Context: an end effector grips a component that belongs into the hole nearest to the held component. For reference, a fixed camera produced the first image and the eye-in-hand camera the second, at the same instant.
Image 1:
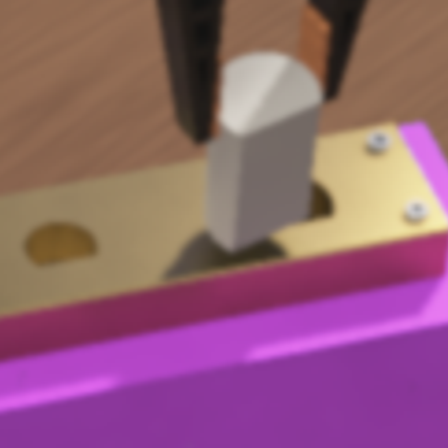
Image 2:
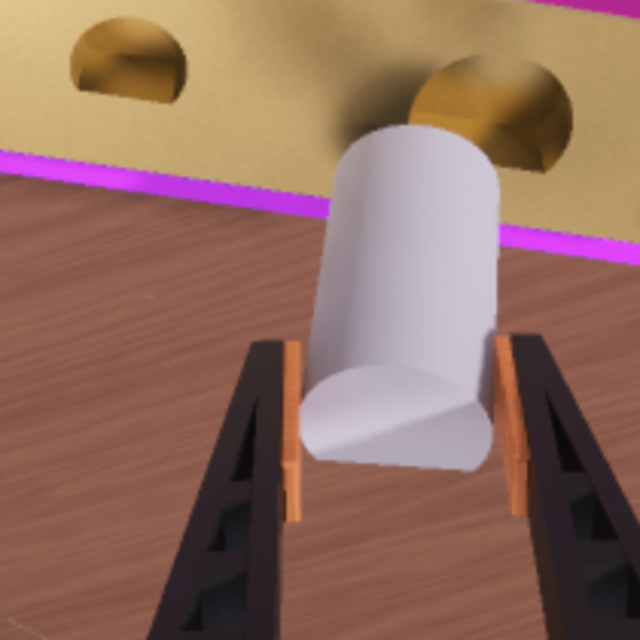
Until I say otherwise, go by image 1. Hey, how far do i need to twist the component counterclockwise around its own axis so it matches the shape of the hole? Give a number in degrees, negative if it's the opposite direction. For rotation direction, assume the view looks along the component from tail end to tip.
-11
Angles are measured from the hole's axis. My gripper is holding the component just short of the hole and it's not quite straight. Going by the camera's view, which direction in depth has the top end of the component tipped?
Toward the camera
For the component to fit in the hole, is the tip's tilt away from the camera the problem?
Yes
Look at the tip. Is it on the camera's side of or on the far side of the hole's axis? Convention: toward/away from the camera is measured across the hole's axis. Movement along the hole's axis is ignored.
camera's side
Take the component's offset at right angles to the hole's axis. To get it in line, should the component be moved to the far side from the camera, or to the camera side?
To the far side from the camera, 9 mm.
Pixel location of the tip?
(255, 213)
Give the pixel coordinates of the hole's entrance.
(282, 205)
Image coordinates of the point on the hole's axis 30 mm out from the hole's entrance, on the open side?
(295, 82)
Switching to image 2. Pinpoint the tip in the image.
(416, 187)
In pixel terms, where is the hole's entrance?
(491, 124)
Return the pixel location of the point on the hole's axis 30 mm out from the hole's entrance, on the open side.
(519, 282)
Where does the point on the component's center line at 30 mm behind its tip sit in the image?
(397, 393)
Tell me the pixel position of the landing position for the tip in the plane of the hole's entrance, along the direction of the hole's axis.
(413, 160)
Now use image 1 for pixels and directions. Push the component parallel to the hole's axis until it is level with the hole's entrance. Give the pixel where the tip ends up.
(253, 236)
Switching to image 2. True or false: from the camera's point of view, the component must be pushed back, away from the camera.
False
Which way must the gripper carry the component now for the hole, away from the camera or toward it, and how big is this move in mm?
Toward the camera, 4 mm.
